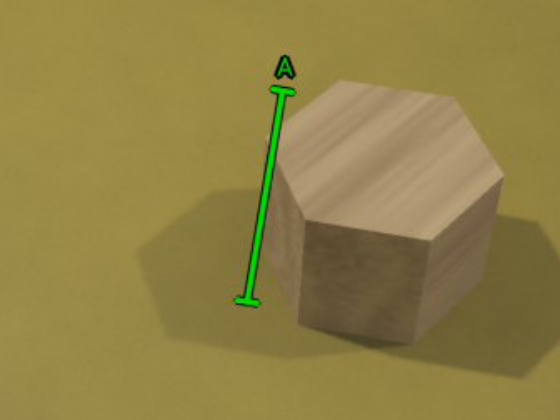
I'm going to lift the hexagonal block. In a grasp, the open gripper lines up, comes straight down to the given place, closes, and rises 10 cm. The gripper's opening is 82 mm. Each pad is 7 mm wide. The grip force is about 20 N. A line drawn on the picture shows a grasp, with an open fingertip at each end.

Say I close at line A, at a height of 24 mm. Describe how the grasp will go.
A finger catches its edge, and pushes it aside.
